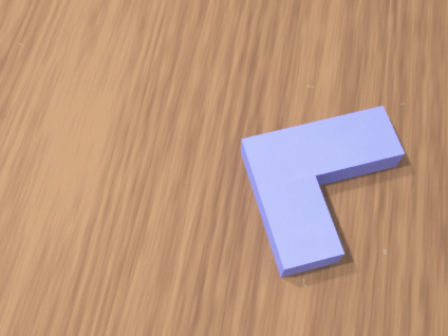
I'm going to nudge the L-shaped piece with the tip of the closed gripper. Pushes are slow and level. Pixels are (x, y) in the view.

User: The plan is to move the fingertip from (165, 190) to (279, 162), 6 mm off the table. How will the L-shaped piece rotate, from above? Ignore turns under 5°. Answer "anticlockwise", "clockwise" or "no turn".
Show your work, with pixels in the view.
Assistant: In the view, it goes mostly right.
The center of mass is at (312, 177).
The push's line passes above the center of mass.
Pushing right, above the center of mass, turns it clockwise.
Answer: clockwise
